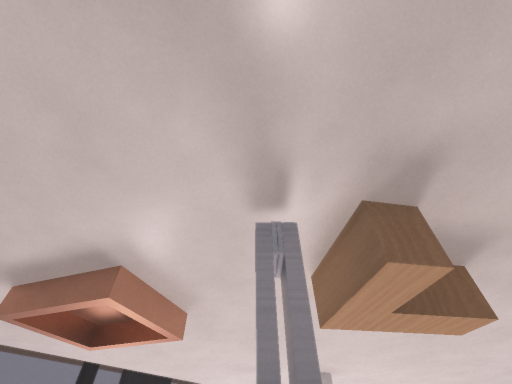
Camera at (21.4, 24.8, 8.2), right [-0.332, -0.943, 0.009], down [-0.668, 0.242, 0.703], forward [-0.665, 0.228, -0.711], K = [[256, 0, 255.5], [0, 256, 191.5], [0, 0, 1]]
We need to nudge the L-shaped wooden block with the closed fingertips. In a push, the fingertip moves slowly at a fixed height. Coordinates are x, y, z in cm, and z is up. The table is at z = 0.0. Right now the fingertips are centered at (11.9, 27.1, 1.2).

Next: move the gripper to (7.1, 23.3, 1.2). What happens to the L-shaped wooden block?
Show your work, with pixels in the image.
The push goes from (274, 234) to (365, 269).
In the image, it goes mostly right.
The center of mass is at (390, 285). Projected to the push's height, it's at (387, 277).
The push's line passes through the center of mass.
Pushing right, through the center of mass, slides it with almost no turn.
Answer: It slides along with almost no turn.

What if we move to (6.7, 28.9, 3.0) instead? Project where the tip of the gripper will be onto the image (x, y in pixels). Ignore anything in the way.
(272, 320)
